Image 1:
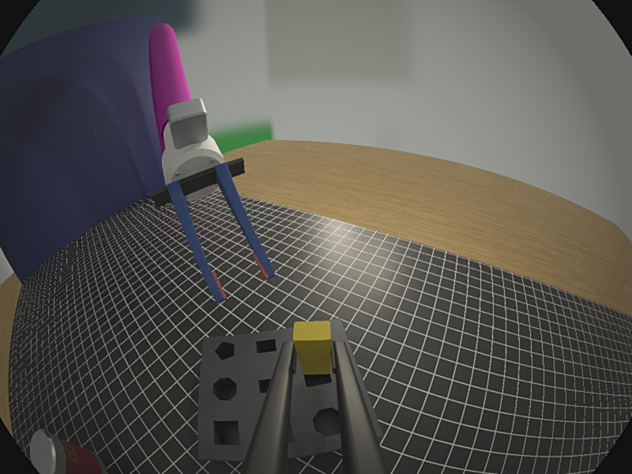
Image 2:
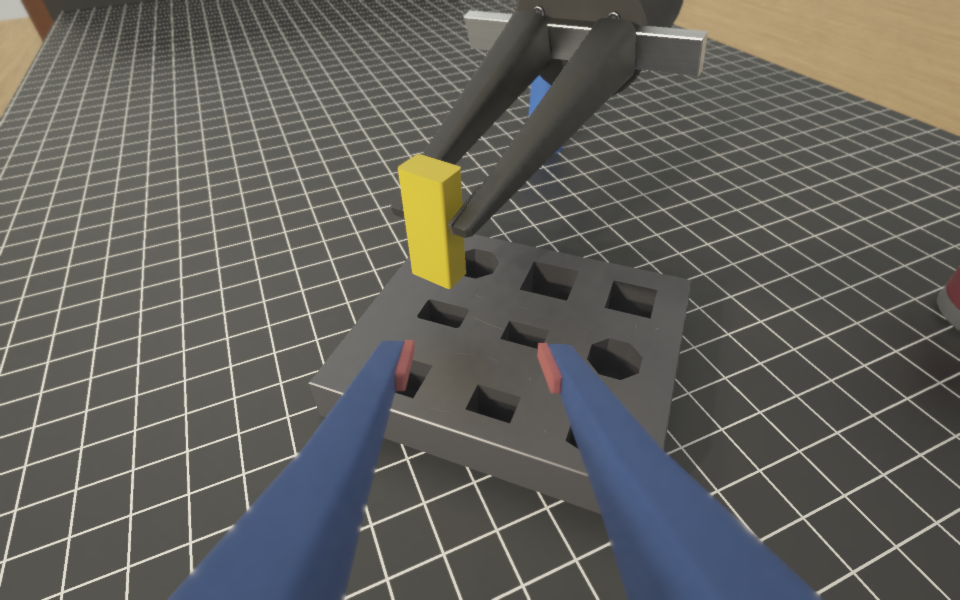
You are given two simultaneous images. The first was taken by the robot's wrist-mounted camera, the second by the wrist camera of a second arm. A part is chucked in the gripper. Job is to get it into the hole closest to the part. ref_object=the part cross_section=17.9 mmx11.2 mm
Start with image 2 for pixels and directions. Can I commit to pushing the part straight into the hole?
Not yet. Twist the part 12 degrees counterclockwise, as seen from its rear end. Then guide it straight in.
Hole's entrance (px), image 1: [317, 377]
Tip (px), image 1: [316, 366]
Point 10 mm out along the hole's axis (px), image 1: [317, 372]
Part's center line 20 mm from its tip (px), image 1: [314, 352]
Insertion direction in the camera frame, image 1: [0.04, 0.83, 0.55]
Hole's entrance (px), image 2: [443, 313]
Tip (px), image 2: [439, 272]
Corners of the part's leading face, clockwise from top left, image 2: [410, 272], [429, 257], [467, 272], [449, 289]
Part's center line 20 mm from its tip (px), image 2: [434, 228]
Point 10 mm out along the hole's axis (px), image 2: [441, 294]
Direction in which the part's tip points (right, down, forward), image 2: [0.03, 0.73, 0.68]
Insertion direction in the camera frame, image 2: [0.03, 0.74, 0.67]
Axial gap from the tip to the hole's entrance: 21.1 mm
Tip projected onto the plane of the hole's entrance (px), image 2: [442, 313]
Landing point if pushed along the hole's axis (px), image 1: [317, 377]
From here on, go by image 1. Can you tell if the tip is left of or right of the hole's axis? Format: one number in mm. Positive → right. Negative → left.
0.0
